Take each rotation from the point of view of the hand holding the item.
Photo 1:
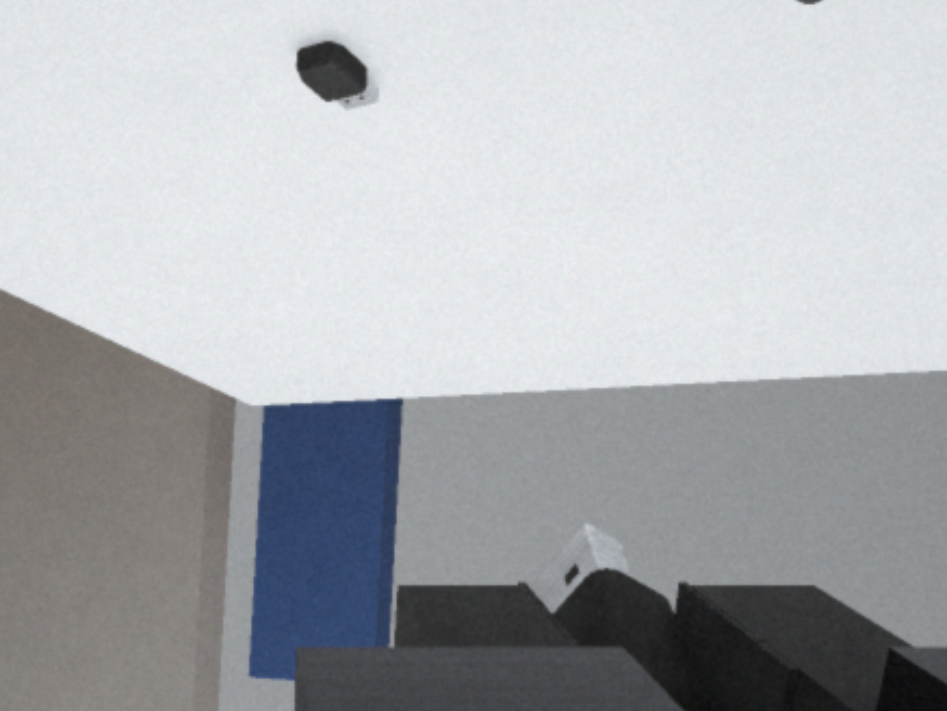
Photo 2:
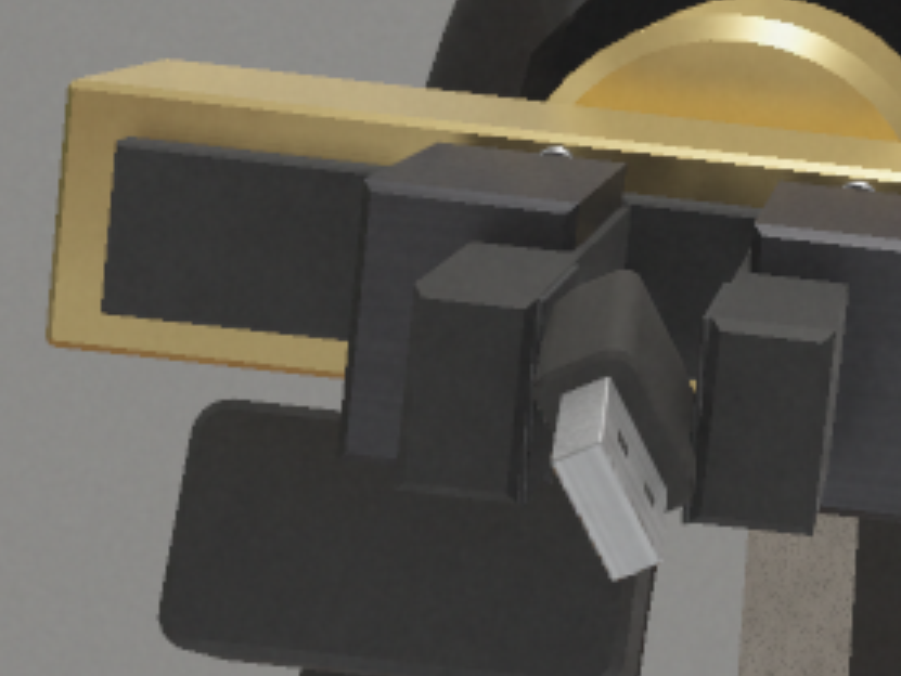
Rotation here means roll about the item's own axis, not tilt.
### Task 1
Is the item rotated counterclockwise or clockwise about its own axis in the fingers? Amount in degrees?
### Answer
Clockwise, 28 degrees
